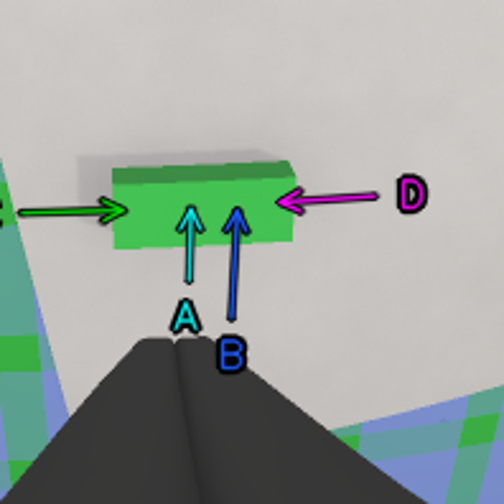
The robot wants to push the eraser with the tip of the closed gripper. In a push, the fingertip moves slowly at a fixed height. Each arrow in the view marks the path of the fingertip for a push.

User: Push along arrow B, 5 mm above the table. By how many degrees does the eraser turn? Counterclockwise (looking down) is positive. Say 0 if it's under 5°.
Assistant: 20
